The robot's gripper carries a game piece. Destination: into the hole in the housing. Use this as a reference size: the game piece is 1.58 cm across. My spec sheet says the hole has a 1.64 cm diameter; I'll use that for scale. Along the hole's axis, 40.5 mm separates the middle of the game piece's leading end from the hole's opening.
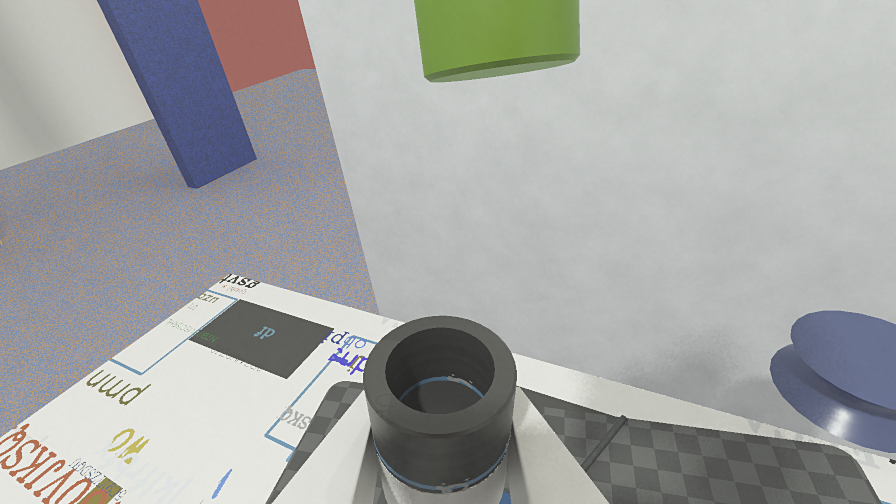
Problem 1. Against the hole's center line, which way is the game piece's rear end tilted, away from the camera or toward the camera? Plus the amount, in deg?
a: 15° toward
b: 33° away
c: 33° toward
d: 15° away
d

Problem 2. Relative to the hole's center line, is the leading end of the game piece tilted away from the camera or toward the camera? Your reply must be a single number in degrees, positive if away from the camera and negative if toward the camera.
-15

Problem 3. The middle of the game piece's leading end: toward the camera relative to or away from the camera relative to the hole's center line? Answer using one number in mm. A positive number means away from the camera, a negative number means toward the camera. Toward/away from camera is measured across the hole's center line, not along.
4.1

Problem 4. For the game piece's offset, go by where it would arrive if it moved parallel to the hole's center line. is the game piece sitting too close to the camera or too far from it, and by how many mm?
too far from the camera, 4.1 mm

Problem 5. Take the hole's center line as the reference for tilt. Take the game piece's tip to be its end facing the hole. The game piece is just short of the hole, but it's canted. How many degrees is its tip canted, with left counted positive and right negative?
-7°

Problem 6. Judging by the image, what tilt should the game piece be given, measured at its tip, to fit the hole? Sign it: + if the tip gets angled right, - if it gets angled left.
-7°

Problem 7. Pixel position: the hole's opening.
(440, 366)

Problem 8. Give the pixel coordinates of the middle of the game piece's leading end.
(500, 72)

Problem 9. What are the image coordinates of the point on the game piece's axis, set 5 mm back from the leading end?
(496, 18)

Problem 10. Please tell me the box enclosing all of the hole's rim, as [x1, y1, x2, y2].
[385, 327, 494, 414]

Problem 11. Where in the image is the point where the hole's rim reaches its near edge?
(436, 414)

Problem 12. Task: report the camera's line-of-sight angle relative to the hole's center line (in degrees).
41°

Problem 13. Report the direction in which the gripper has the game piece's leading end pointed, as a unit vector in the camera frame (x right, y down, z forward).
[0.12, 0.94, 0.32]

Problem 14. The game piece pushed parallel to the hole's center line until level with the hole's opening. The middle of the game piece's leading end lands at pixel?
(485, 346)
